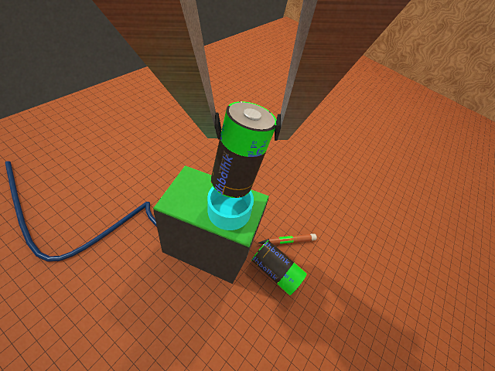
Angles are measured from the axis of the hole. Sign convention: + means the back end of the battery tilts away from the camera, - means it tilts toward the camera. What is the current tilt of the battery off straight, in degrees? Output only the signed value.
+7

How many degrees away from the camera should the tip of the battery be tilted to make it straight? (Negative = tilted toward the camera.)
7°

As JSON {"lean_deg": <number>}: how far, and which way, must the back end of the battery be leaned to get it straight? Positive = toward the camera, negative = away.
{"lean_deg": 7}

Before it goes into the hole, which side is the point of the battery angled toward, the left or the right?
It's angled toward the left.

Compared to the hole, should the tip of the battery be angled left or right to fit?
Right.

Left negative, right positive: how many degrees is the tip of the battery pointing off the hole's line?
-8°
